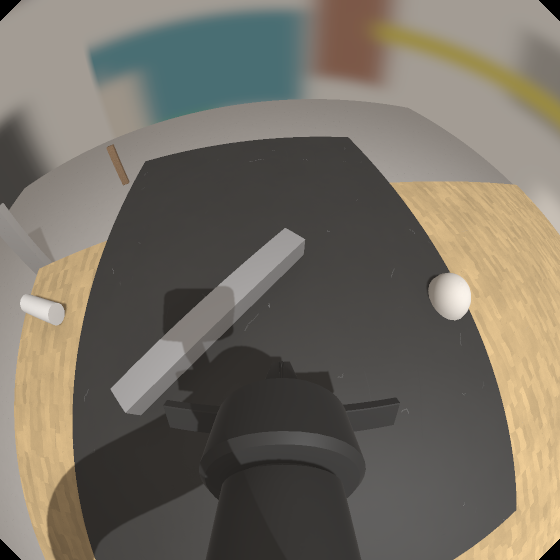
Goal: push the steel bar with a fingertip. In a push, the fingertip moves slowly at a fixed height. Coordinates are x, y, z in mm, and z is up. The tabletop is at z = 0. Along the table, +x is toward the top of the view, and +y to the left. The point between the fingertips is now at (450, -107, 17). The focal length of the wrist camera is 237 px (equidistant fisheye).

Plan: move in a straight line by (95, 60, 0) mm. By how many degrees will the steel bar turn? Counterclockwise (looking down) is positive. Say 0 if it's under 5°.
28
